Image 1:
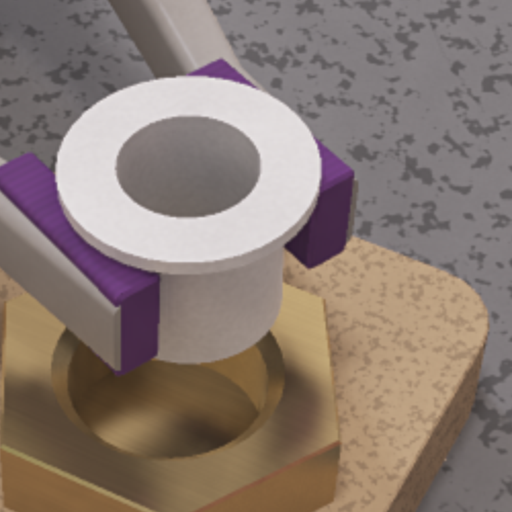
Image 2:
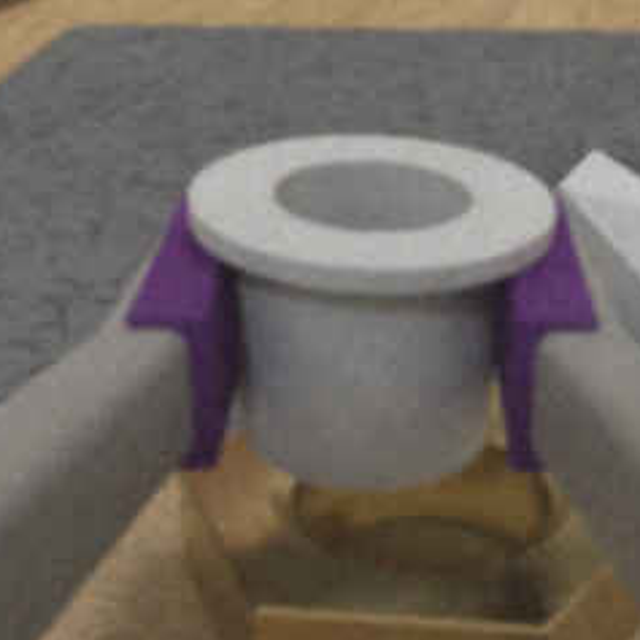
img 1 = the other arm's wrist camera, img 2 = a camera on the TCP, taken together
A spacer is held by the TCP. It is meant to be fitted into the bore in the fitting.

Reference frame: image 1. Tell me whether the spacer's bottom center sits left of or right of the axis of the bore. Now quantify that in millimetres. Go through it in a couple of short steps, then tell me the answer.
Bottom at [190, 293], bore at [168, 368]
Gap along the axis ≈ 8.2 mm
Pushed straight in, it lands at [189, 337]
Its miss has a component of 19.9 px right
Scale that way ≈ 7.84 px/mm
Offset = 19.9 / 7.84 = 2.5 mm
=> 2.5 mm right

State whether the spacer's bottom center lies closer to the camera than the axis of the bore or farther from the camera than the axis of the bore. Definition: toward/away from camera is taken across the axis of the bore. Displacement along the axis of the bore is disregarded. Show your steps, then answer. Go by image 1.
Image 1: bottom at [190, 293], bore at [168, 368]
Image 2: bottom at [363, 420], bore at [421, 480]
Let g be the gap along the axis, d the offset away from image 1's camera, and s the offset to the right in image 1
s ≈ 2.5 mm
In image 1 it looks 9.5 mm out along the axis: 0.65 g + 0.76 d - 0.01 s = 9.5
In image 2 it looks 5.4 mm out along the axis: 0.84 g - 0.43 d + 0.34 s = 5.4
Solving: g = 8.2 mm, d = 5.5 mm
=> Farther

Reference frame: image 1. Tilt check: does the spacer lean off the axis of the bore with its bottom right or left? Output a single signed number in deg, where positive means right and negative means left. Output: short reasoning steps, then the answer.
Bottom at [190, 293]
20 mm back along its center line: [188, 179]
If it were straight, that would be at [195, 178]
The difference has a component of 7.1 px left
At about 8.49 px/mm, that's 7.1 / 8.49 = 0.8 mm
Its upper end leans asin(0.8 / 20) = 2° that way, so its bottom points right
=> 2
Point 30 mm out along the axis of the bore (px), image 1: [173, 198]
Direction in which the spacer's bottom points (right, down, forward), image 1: [0.01, 0.65, 0.76]
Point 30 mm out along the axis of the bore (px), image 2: [425, 188]
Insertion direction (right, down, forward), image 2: [0.00, 0.91, 0.42]
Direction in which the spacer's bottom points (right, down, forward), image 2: [-0.05, 0.90, 0.43]
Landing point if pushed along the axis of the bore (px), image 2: [364, 495]

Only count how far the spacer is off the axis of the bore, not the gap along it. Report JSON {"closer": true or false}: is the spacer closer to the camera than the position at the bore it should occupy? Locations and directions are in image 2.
{"closer": true}

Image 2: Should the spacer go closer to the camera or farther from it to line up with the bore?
Farther
